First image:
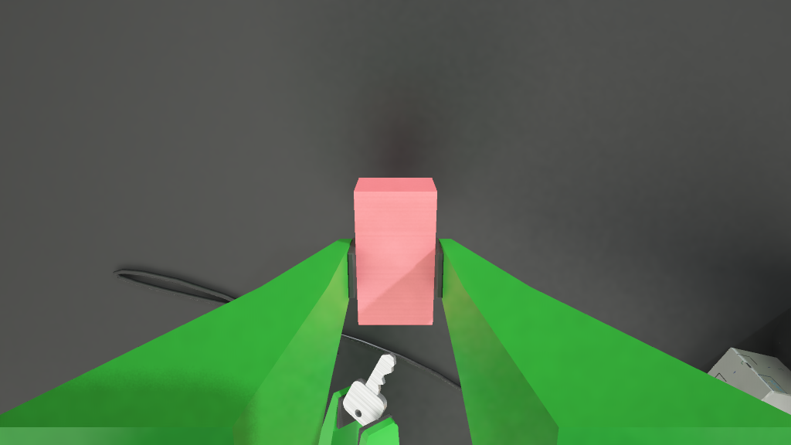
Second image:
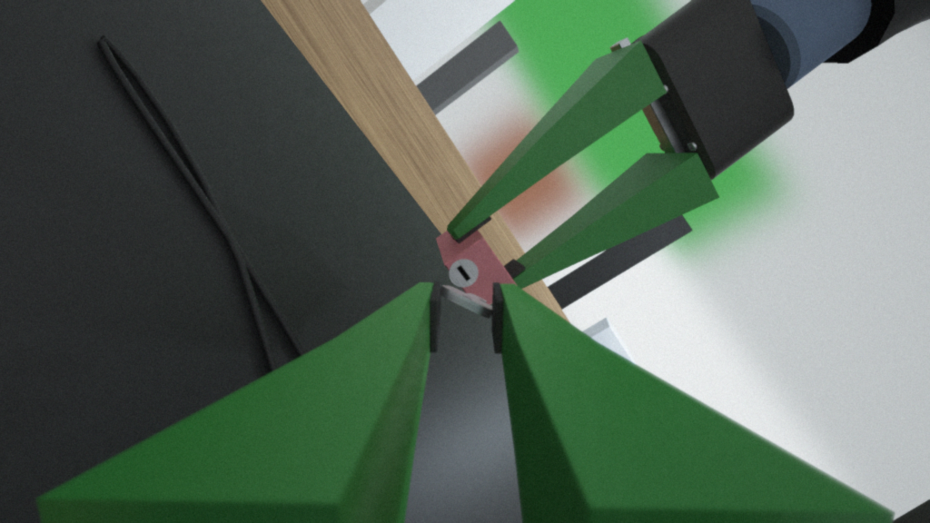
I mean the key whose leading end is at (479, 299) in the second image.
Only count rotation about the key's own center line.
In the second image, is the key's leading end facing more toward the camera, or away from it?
away
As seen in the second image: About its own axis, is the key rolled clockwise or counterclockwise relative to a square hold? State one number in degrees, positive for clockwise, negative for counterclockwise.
25
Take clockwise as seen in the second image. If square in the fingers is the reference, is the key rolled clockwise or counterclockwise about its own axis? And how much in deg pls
clockwise, 25°
